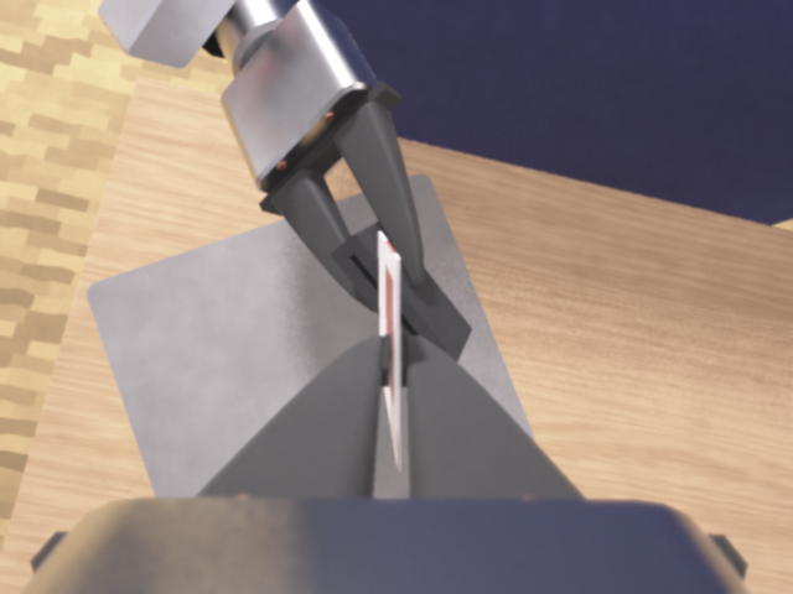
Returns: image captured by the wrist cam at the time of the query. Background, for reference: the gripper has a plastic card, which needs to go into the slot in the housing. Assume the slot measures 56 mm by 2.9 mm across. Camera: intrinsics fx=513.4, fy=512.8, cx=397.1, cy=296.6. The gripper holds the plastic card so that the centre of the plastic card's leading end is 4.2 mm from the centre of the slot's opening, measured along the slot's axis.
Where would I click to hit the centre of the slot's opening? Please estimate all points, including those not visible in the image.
(393, 308)
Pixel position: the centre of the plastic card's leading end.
(380, 298)
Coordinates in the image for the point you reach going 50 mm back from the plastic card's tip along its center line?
(388, 330)
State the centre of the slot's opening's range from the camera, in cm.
21.2 cm
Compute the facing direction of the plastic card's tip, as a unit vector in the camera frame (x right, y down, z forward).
[-0.08, -0.20, 0.98]
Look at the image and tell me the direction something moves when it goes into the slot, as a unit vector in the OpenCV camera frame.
[0.30, -0.31, 0.90]
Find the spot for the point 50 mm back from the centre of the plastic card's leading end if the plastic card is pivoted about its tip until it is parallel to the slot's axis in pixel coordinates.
(328, 347)
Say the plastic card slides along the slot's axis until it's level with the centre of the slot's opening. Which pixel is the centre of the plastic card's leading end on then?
(383, 295)
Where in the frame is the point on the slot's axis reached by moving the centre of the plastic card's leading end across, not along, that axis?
(390, 312)
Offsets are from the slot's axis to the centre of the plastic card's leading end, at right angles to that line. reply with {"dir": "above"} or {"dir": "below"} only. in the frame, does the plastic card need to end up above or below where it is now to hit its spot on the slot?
{"dir": "below"}
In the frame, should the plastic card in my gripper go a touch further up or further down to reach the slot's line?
down
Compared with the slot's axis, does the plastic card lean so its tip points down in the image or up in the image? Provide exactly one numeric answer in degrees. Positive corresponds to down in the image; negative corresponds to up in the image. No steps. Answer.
7
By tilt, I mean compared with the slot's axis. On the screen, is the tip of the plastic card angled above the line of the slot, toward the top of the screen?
No
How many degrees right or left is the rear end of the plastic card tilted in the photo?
22° right.
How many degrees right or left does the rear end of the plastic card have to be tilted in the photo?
22° left.
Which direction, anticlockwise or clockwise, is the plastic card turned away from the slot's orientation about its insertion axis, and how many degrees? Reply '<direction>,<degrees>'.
clockwise,39
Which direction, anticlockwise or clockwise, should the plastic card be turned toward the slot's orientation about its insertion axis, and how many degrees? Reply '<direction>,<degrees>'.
anticlockwise,39
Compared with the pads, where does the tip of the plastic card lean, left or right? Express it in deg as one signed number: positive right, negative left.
-5
